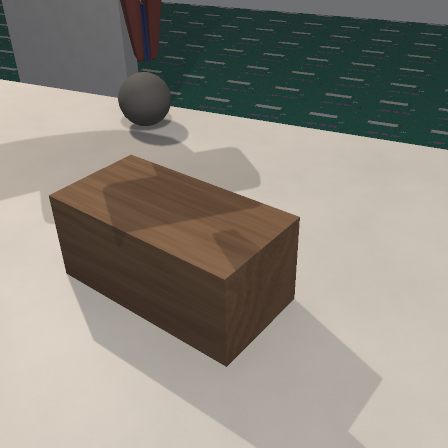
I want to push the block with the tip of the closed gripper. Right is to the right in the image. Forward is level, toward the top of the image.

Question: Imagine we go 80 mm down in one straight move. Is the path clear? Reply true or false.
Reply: false
